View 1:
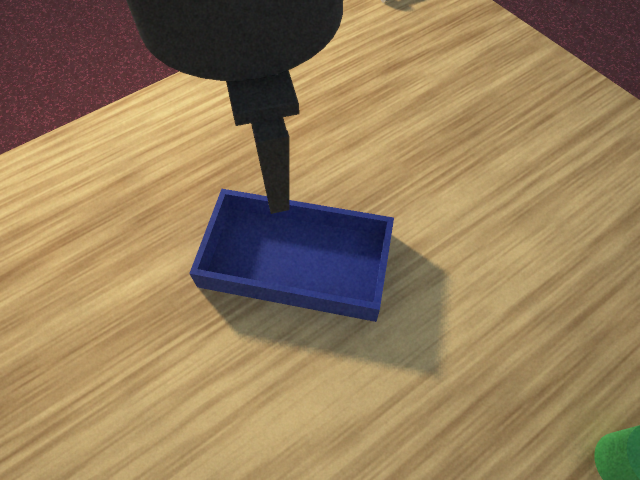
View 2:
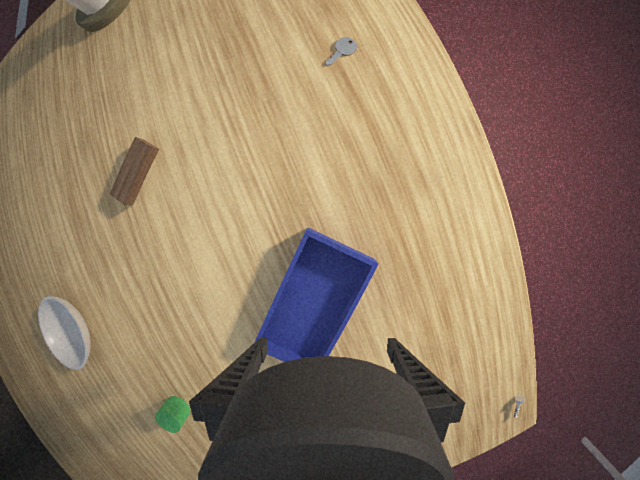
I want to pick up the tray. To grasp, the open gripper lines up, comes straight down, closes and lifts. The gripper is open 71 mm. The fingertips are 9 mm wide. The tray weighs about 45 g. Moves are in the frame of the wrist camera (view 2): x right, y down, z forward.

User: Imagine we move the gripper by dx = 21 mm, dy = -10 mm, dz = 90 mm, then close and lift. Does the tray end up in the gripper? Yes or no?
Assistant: Yes
